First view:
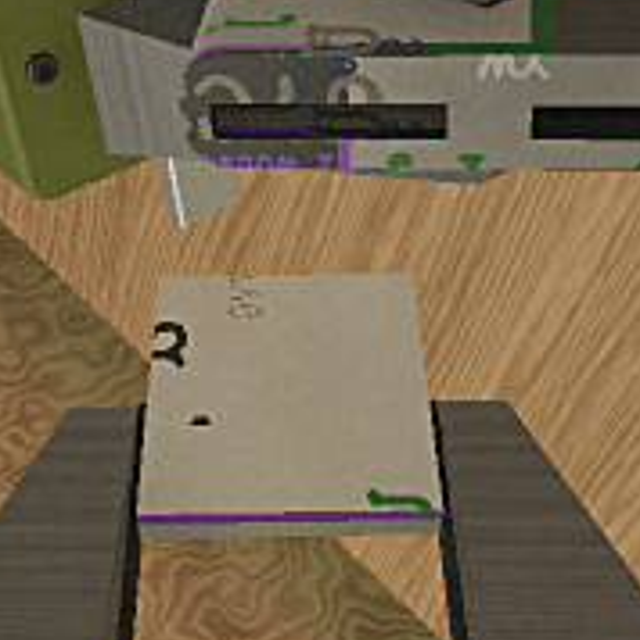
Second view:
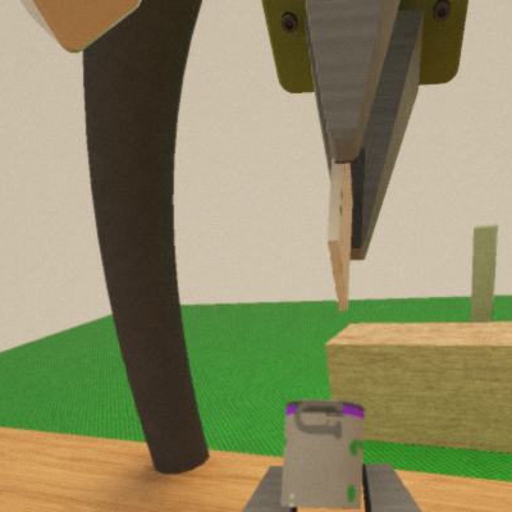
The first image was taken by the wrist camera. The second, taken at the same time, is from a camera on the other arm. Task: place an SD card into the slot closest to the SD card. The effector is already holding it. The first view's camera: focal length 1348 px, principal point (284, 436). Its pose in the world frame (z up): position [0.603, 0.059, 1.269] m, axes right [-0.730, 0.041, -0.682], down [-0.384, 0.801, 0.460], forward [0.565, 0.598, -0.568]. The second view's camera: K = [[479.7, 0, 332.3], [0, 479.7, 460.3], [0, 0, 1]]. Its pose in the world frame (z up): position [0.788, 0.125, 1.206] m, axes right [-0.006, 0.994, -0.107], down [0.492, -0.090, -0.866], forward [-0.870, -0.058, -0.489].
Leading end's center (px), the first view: (285, 282)
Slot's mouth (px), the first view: (327, 122)
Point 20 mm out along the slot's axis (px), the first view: (307, 226)
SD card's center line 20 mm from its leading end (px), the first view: (288, 425)
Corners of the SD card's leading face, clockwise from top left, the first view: (159, 275), (412, 271), (411, 289), (161, 293)
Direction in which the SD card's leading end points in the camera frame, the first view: [-0.01, -0.69, 0.72]
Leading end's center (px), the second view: (338, 279)
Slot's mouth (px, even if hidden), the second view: (333, 418)
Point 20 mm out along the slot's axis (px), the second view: (337, 324)
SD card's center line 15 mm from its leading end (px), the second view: (341, 219)
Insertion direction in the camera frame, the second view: [-0.04, 0.99, -0.10]
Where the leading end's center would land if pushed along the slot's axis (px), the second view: (332, 417)
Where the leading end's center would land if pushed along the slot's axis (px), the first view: (318, 121)
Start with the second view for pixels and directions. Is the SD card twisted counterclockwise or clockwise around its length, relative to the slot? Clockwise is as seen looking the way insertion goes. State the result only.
Clockwise
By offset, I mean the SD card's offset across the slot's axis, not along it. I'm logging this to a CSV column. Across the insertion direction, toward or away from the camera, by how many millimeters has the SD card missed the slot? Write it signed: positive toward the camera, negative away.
1
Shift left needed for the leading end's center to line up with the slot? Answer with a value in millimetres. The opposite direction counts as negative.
0
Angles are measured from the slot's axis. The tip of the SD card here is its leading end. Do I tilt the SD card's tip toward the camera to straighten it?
No.
